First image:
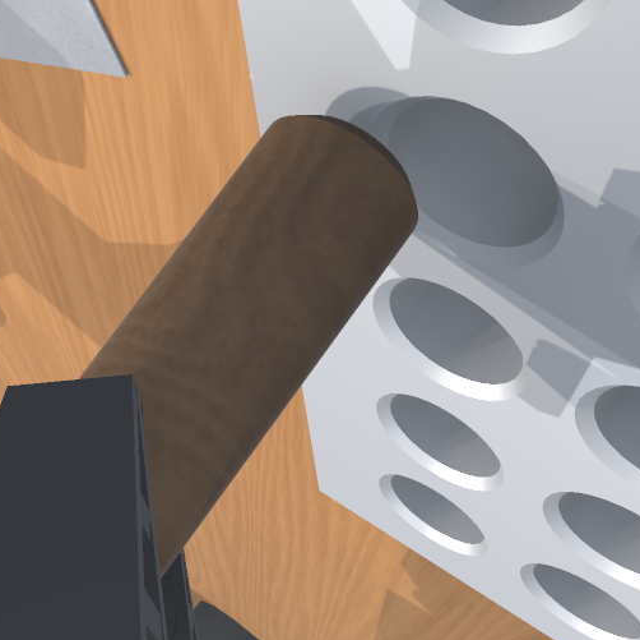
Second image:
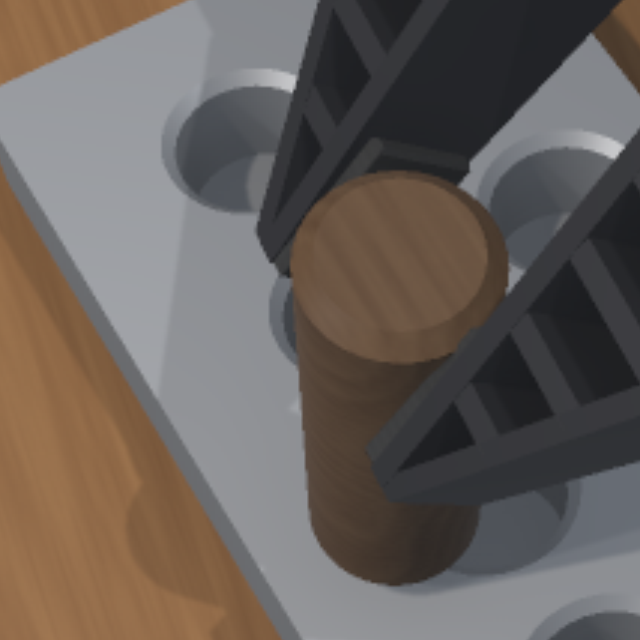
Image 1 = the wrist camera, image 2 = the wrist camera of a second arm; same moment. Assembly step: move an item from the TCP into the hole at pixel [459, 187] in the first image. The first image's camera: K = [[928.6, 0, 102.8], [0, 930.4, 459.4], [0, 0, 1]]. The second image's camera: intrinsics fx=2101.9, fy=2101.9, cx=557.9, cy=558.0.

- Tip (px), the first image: [349, 166]
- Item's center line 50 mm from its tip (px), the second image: [399, 298]
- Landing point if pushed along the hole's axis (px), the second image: [396, 526]
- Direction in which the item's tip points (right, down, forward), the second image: [-0.08, 0.36, 0.93]
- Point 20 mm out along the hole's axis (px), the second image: [477, 398]
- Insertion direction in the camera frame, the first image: [0.65, -0.74, 0.18]

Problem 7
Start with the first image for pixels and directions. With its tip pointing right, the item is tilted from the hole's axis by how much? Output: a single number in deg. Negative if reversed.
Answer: -4

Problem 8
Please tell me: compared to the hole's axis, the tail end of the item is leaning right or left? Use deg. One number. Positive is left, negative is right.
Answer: -4
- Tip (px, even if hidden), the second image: [394, 512]

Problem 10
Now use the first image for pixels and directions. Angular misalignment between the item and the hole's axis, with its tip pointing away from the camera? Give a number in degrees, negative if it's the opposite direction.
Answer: -5

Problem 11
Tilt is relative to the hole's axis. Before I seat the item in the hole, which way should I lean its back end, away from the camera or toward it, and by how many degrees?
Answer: Toward the camera, by 5 degrees.
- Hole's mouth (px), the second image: [483, 487]
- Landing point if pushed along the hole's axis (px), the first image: [369, 145]
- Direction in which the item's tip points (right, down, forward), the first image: [0.60, -0.80, 0.09]
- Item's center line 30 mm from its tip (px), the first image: [185, 388]

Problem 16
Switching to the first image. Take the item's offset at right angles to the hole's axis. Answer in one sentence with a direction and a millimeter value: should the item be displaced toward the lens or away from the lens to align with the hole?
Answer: It should be displaced 4.2 mm toward the lens.
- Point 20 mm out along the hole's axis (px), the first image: [342, 326]
